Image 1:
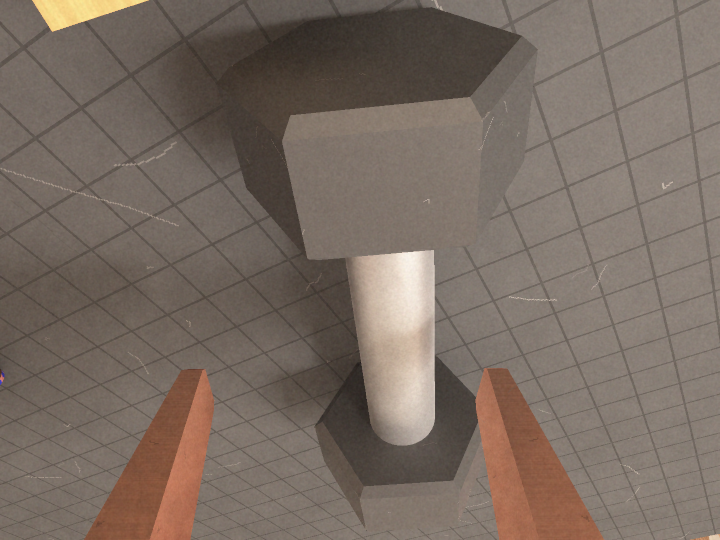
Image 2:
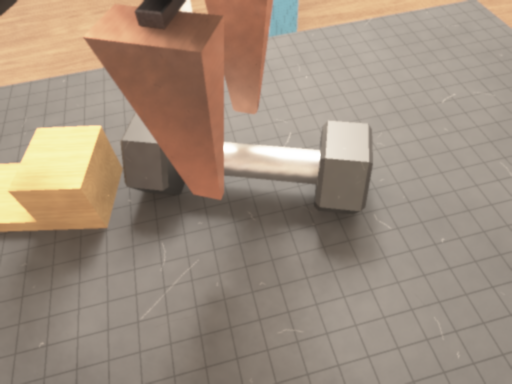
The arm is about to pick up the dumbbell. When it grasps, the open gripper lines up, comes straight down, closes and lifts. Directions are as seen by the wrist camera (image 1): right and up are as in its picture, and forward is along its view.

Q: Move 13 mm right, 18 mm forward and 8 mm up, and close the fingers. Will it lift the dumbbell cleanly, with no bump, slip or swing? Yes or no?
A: No

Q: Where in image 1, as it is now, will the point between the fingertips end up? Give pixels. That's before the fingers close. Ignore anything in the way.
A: [392, 343]

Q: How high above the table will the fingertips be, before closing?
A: 37 mm

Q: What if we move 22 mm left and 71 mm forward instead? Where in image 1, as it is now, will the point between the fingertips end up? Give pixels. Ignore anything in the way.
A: [294, 345]

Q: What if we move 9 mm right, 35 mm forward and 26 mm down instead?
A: [377, 440]

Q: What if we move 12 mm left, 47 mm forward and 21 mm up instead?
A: [315, 296]

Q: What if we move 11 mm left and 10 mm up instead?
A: [305, 345]

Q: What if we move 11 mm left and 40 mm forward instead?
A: [316, 358]

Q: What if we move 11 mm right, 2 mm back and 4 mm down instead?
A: [388, 400]

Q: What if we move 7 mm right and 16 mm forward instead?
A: [371, 372]
